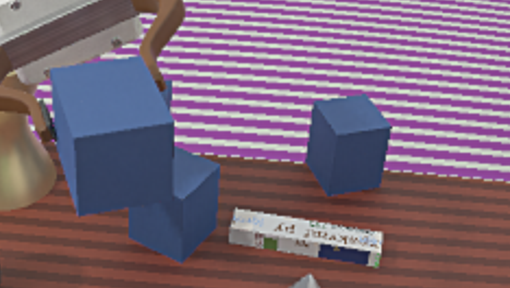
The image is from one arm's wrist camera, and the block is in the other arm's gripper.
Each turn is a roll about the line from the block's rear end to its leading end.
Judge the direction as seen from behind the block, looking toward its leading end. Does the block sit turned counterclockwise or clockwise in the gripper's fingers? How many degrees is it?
Counterclockwise, 19°

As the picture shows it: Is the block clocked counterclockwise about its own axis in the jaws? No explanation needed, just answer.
No

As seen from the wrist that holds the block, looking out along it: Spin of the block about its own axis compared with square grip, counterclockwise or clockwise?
Counterclockwise

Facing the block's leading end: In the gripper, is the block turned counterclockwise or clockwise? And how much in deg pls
Clockwise, 19°
